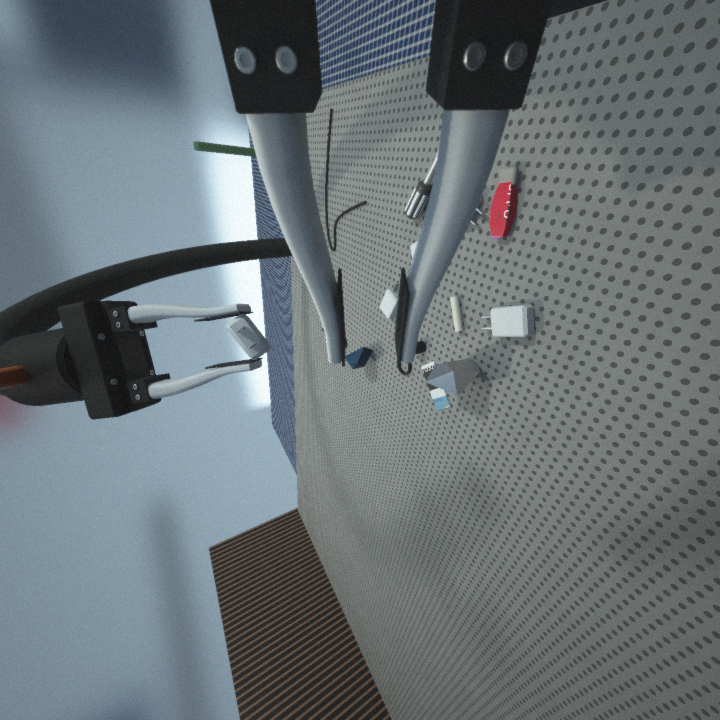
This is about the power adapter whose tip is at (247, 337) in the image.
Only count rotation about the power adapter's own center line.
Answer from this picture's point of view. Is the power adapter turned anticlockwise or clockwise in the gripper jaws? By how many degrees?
26.4° anticlockwise

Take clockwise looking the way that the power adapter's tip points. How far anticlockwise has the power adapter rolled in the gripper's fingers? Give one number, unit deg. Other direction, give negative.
-26.4

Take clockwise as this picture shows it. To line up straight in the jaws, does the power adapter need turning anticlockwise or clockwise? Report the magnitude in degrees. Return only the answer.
26.4° clockwise

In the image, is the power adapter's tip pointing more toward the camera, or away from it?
Toward

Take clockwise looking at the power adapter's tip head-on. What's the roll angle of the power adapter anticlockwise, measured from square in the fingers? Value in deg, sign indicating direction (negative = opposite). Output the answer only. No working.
+26.4
